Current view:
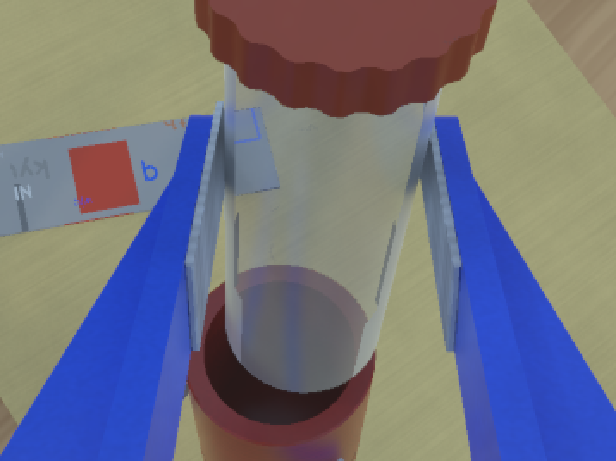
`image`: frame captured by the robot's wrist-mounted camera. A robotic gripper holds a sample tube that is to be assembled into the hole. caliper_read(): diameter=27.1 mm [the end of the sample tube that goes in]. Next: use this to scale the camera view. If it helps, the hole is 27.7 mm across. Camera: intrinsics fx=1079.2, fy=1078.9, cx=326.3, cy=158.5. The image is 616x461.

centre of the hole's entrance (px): (279, 350)
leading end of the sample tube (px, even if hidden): (302, 322)
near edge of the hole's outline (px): (277, 425)
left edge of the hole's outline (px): (203, 348)
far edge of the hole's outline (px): (282, 281)
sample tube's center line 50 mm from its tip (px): (322, 158)
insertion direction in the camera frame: [-0.04, 0.52, 0.85]
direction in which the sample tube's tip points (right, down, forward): [-0.07, 0.57, 0.81]
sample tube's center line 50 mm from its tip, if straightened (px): (309, 177)
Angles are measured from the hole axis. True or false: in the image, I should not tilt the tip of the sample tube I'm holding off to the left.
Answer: True
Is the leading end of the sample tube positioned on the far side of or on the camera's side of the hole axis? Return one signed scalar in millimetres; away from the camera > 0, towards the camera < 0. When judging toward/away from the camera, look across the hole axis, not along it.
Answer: 1.8
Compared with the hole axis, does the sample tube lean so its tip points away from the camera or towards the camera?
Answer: towards
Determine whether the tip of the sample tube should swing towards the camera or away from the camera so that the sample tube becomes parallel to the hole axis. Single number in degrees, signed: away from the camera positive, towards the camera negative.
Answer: 4
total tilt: 4 degrees
